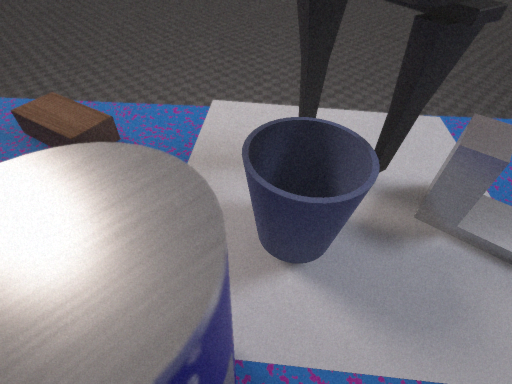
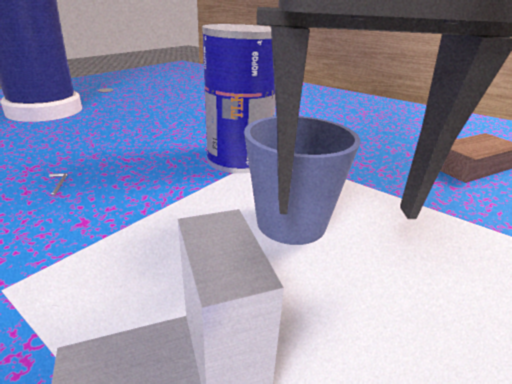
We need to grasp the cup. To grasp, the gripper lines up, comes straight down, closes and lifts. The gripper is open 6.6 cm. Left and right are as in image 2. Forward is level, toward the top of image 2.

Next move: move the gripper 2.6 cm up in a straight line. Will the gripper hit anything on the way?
No.
